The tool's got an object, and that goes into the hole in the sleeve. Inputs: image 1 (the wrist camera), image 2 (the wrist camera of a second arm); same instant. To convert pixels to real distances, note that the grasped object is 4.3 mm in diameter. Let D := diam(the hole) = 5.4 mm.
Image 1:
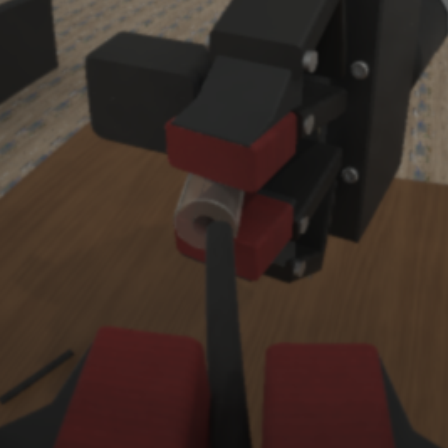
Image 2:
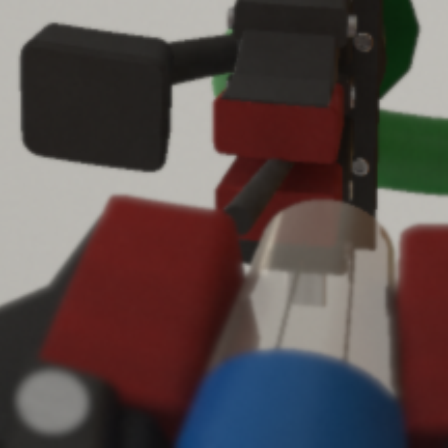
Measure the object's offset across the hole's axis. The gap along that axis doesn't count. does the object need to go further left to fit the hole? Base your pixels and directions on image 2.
no

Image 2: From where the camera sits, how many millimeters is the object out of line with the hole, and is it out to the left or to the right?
10.9 mm, to the left

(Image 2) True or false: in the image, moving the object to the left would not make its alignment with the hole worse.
False

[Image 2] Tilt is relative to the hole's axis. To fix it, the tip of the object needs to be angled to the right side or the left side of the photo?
It needs to be angled to the right side.

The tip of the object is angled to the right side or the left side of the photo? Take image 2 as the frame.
It is angled to the left side.

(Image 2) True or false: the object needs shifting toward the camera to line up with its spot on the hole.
True

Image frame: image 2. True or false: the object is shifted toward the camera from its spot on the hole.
False

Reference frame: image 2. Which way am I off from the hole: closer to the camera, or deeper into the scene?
Deeper into the scene.

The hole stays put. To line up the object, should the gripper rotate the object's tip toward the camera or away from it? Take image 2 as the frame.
Rotate the tip 7° away from the camera.

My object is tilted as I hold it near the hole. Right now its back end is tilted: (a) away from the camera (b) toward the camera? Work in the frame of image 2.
a

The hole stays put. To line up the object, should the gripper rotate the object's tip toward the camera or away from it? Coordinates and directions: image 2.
Rotate the tip 7° away from the camera.
